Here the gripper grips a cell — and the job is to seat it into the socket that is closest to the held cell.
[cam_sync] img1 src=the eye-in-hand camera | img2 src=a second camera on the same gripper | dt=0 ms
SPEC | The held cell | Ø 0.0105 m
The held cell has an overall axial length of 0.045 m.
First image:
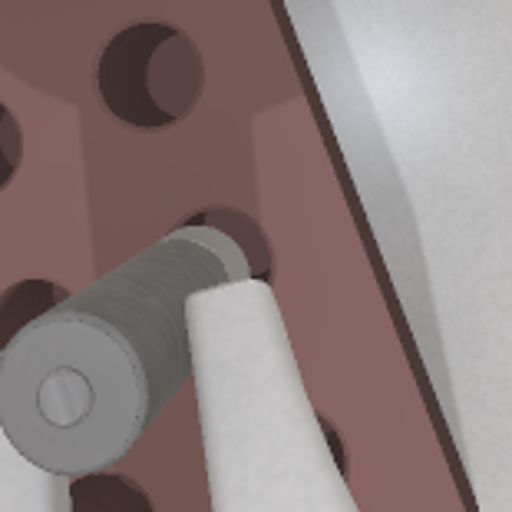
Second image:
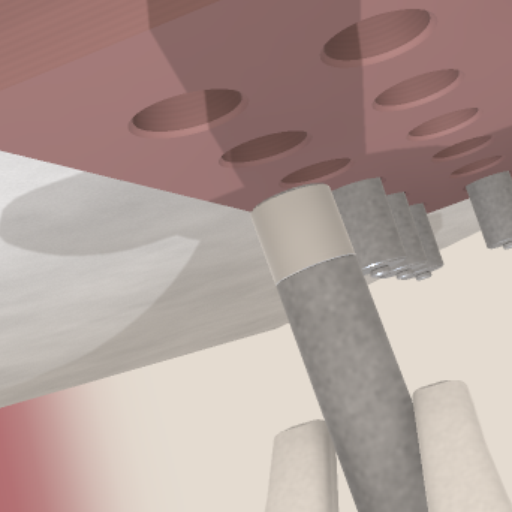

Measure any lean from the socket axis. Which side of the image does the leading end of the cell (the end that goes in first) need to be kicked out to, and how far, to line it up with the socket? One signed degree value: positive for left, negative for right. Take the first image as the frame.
3°
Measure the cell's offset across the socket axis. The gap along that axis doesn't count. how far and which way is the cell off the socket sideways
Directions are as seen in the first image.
0.9 mm left
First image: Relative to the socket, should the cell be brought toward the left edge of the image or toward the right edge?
It should be brought toward the right edge.
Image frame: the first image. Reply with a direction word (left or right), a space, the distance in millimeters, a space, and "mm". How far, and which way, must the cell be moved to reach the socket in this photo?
right 0.9 mm
